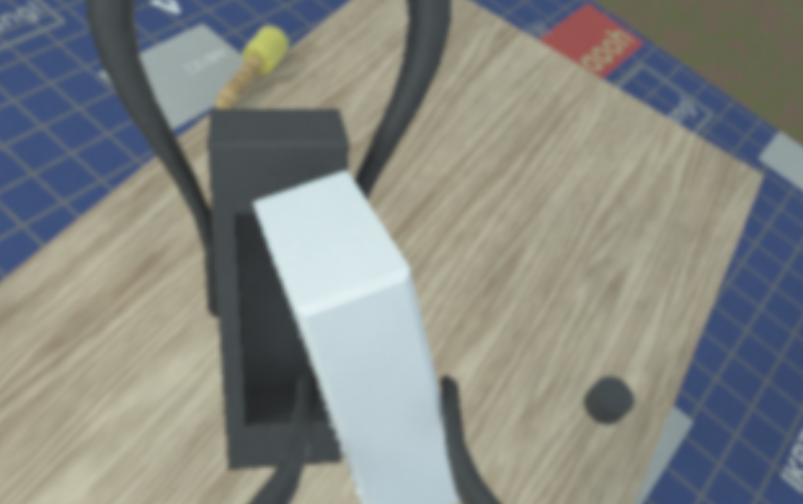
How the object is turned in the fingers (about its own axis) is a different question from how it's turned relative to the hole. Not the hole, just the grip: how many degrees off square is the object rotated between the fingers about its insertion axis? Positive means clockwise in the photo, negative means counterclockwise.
-14°

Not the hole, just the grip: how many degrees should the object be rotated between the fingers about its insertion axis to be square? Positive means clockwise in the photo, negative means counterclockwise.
14°

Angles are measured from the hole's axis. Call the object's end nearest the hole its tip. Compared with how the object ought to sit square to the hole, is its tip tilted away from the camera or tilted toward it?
Toward it

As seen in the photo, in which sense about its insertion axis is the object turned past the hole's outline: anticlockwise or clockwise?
anticlockwise

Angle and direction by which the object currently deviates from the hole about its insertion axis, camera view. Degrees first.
16° counterclockwise

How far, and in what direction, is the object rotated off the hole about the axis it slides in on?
16 degrees counterclockwise

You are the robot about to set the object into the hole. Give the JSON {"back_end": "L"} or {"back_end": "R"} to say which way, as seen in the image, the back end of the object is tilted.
{"back_end": "R"}

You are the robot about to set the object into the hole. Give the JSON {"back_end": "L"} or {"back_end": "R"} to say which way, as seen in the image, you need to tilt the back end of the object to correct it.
{"back_end": "L"}

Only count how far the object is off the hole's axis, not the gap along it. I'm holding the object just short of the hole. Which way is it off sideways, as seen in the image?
Right.

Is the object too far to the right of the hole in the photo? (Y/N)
Y

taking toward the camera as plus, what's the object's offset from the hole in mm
+12.3 mm
